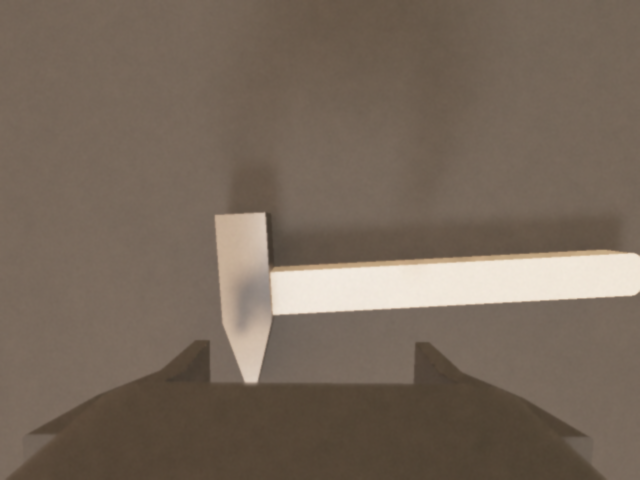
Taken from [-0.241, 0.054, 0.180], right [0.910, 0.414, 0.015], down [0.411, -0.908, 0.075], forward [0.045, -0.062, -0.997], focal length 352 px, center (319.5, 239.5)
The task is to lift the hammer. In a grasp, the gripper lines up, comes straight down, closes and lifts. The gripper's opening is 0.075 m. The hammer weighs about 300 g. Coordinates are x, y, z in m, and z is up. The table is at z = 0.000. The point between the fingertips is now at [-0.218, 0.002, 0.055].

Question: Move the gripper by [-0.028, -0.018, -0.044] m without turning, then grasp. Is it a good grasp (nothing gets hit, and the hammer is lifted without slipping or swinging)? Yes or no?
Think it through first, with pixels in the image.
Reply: Open fingertips: [169, 339] and [322, 341]
Their height above the table: 0.011 m
Way in: clear.
The fingers overlap it by 0.012 m from their tips.
Width at the pads: 0.019 m
Once gripped, the pads press on it about 15° from head-on.
Weight: about 300 g
Center of mass: [273, 285], 0.029 m horizontally from the middle of where it's gripped
The pads can hold that.
Answer: Yes
